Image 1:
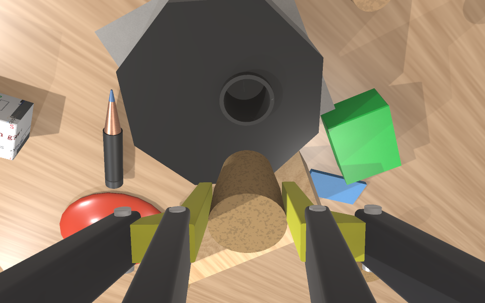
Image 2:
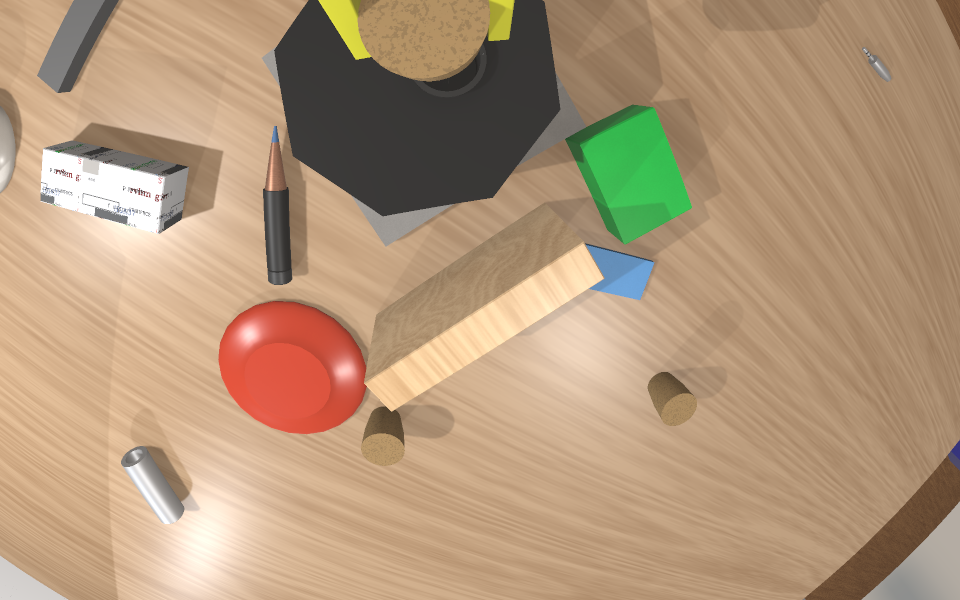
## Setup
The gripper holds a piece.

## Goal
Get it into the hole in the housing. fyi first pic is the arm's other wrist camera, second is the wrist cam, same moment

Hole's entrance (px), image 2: (447, 59)
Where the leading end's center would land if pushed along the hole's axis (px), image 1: (240, 106)
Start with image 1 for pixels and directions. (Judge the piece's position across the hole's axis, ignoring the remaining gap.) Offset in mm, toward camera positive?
-3 mm
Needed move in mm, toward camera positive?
3 mm
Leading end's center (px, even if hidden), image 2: (434, 40)
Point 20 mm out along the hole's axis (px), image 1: (248, 116)
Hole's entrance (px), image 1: (246, 101)
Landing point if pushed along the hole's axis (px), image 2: (439, 68)
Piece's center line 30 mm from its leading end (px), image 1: (247, 217)
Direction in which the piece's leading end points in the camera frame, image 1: [0.00, -0.53, 0.85]
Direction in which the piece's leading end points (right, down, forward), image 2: [-0.02, -0.36, 0.93]
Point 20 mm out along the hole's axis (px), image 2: (447, 52)
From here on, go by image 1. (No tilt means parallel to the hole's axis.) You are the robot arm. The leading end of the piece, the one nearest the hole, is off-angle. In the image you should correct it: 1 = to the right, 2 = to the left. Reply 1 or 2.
2
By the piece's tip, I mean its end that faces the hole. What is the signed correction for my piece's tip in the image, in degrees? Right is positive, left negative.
-3°
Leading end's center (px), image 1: (246, 171)
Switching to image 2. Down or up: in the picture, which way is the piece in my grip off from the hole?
down
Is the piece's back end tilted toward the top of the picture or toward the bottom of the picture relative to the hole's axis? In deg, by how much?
0°
